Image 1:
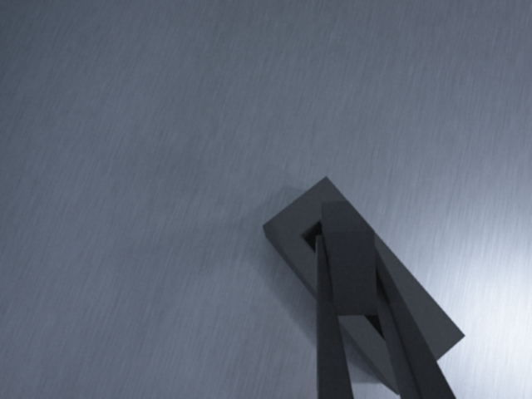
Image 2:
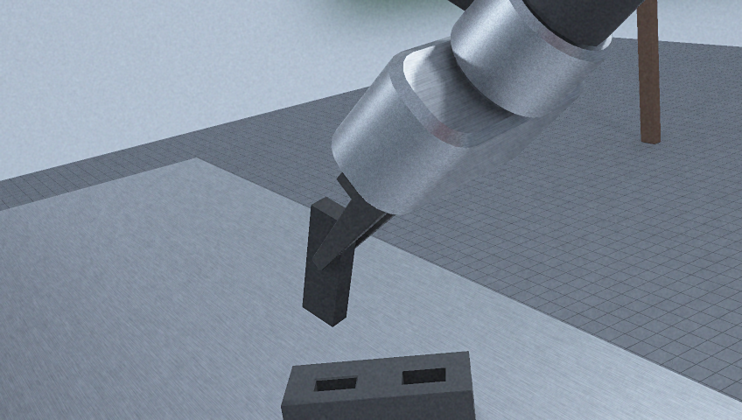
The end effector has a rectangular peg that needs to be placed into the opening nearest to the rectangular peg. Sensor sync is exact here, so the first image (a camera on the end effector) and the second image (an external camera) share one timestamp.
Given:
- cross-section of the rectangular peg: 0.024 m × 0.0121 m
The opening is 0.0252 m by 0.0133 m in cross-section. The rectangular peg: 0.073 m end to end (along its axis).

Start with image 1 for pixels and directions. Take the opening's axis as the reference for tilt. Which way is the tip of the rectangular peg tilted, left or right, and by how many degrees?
Right, 3 degrees

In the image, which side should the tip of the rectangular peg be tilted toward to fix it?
Left

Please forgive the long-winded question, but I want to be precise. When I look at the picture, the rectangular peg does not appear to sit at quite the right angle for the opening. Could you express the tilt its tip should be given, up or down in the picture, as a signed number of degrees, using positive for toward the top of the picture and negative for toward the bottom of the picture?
-21°

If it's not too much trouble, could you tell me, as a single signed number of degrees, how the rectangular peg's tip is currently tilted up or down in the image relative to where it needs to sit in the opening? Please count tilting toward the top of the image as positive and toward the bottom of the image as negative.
+21°

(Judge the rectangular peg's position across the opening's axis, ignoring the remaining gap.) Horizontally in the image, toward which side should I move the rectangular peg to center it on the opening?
The left.

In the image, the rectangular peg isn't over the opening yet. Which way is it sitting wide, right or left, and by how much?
Right, 1 mm

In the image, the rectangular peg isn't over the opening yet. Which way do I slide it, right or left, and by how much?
Left, 1 mm

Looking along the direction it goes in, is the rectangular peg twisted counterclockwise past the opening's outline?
No.

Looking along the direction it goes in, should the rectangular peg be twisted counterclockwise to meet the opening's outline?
Yes.

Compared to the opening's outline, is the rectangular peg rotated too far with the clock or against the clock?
with
